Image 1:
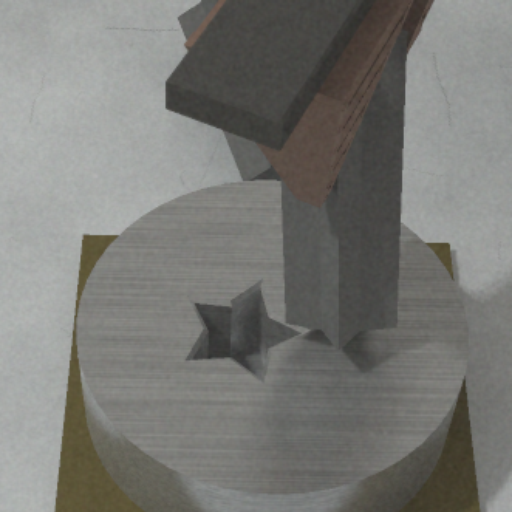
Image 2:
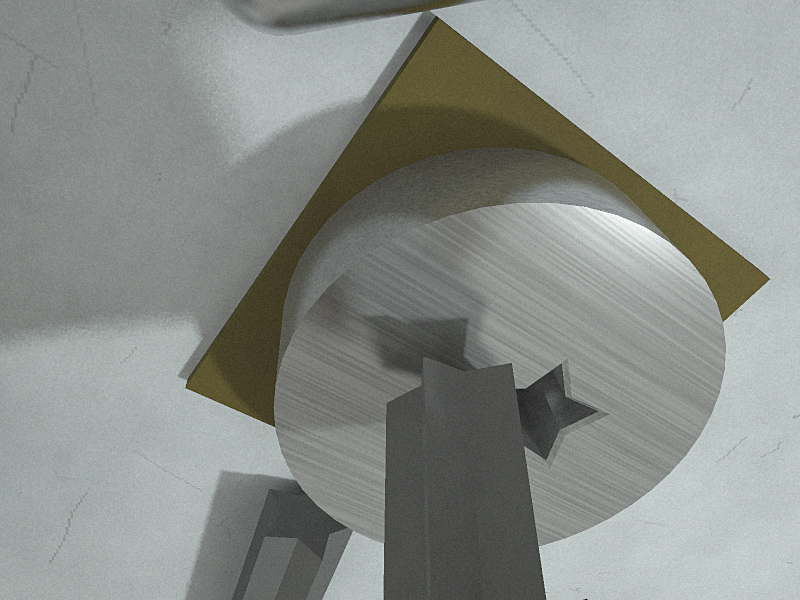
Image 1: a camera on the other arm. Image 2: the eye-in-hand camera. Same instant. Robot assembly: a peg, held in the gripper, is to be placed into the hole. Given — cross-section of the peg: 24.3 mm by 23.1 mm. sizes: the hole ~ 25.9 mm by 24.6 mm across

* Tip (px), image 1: (342, 314)
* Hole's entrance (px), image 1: (241, 329)
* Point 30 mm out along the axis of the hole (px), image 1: (246, 241)
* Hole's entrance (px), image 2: (534, 419)
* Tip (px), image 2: (456, 395)
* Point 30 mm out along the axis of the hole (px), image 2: (583, 545)
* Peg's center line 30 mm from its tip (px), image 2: (468, 563)
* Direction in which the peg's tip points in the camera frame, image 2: [0.00, -0.73, 0.68]
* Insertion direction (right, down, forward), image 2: [-0.09, -0.53, 0.84]
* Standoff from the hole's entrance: 6.8 mm
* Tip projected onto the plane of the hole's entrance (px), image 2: (450, 371)
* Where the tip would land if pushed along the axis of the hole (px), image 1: (339, 333)
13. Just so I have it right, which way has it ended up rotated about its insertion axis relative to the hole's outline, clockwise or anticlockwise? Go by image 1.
Clockwise
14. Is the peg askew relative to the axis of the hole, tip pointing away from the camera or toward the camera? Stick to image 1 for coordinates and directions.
Toward
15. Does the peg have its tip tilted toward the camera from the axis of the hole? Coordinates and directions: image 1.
Yes
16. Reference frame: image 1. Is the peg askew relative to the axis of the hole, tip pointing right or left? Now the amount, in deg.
Right, 6°
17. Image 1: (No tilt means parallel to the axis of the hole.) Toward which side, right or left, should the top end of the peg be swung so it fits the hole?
right
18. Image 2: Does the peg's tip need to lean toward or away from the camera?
It needs to lean away from the camera.
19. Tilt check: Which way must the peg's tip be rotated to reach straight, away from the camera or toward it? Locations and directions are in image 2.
The tip must be rotated 13° away from the camera.
